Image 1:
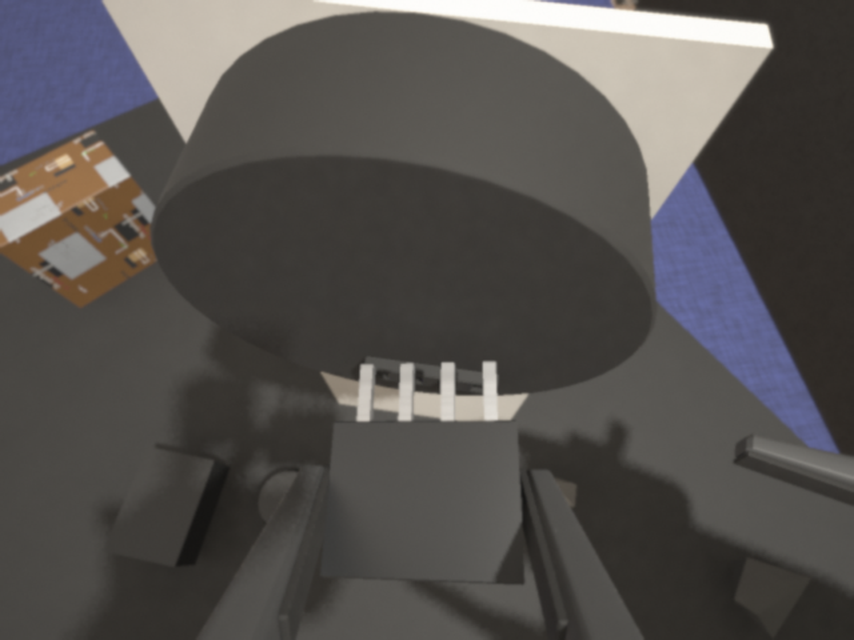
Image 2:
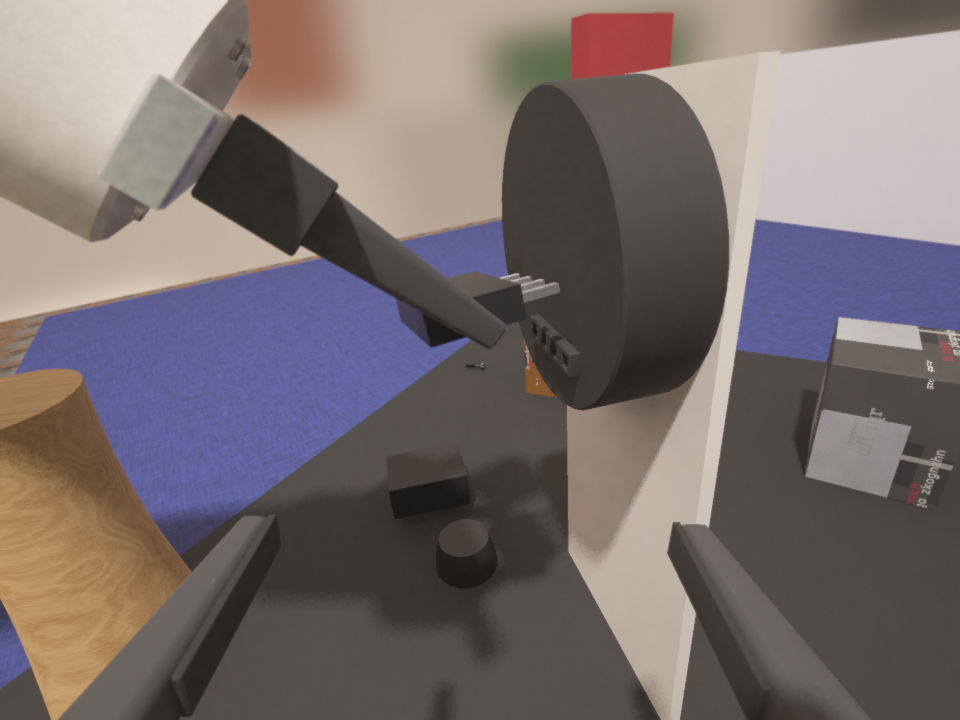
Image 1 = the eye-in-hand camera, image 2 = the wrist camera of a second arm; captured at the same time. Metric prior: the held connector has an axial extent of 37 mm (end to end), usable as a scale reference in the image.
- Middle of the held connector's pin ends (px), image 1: x=427, y=364
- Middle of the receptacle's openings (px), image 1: x=429, y=382
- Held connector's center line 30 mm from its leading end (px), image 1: x=424, y=531
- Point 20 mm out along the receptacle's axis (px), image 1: x=417, y=469
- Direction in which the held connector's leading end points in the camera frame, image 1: [0.02, -0.93, 0.37]
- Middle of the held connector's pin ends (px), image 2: x=536, y=282
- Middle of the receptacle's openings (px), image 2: x=548, y=344
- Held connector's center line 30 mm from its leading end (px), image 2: x=435, y=310
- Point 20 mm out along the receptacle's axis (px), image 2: x=483, y=357
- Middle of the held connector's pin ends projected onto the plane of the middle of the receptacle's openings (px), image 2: x=545, y=280
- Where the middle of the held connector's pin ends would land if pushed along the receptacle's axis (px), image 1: x=429, y=351

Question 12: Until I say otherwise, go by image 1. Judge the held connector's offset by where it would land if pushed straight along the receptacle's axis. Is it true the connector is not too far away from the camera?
Yes

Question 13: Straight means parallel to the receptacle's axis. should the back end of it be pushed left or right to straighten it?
left

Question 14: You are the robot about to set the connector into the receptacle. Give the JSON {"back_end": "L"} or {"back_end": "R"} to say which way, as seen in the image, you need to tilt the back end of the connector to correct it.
{"back_end": "L"}

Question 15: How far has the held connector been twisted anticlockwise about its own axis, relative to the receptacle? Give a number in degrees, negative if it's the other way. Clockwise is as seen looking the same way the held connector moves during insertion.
8

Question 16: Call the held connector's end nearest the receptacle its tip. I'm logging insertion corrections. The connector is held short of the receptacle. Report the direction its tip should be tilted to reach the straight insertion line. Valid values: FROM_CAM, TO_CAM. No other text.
FROM_CAM

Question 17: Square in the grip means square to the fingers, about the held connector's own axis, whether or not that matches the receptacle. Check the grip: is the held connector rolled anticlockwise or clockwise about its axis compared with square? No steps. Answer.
Anticlockwise
